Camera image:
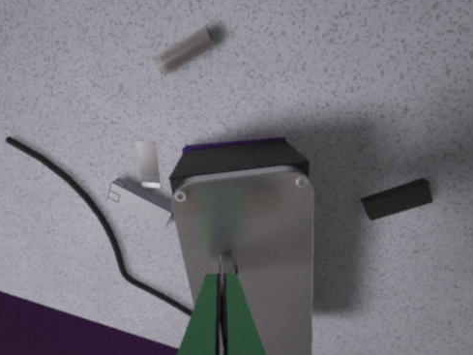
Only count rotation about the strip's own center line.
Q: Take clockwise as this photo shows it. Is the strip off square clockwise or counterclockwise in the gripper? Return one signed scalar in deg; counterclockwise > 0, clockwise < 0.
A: 5

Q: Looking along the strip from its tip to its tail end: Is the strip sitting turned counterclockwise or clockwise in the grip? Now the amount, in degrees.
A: Clockwise, 5°

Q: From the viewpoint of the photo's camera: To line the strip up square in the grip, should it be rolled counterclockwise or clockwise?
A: Clockwise

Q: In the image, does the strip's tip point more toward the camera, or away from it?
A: Away
